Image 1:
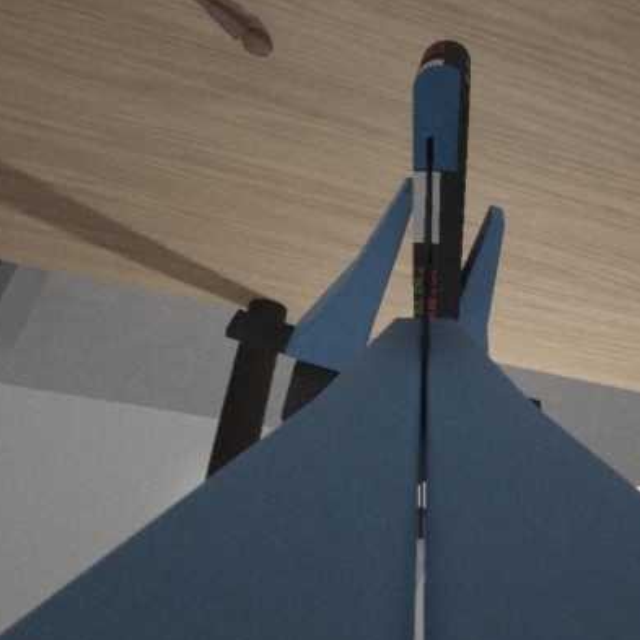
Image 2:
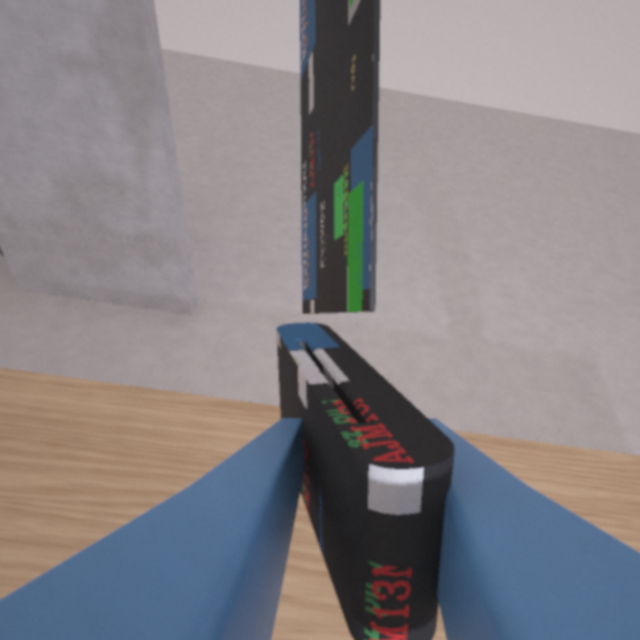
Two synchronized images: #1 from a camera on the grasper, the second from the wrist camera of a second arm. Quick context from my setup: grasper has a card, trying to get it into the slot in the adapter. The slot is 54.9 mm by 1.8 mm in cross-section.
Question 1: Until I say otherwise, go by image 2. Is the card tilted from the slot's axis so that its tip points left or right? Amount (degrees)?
1° left
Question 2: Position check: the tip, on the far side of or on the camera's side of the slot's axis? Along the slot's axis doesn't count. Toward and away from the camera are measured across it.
camera's side
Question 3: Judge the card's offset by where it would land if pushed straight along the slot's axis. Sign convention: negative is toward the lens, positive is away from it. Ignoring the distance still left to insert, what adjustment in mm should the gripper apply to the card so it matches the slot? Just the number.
2.5
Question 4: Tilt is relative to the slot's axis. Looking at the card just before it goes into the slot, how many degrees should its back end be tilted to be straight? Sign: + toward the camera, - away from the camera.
+12°
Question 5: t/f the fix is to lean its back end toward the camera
true
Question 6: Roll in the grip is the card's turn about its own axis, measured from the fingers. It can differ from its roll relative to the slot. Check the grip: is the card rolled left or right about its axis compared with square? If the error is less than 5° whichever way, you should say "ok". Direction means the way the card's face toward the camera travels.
ok
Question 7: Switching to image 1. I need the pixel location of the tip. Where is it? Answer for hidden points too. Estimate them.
(426, 250)
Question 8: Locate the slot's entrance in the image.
(428, 222)
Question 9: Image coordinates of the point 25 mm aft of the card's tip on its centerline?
(426, 279)
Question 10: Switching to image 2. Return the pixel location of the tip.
(329, 313)
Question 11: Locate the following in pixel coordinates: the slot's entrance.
(325, 370)
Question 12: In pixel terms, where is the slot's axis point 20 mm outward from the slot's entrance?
(324, 277)
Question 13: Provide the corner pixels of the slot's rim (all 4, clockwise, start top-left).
(298, 340), (305, 339), (368, 419), (358, 420)
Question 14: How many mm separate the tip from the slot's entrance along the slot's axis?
13.2 mm
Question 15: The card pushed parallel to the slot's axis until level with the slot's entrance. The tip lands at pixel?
(329, 374)
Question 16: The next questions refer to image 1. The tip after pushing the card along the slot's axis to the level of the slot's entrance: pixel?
(429, 229)
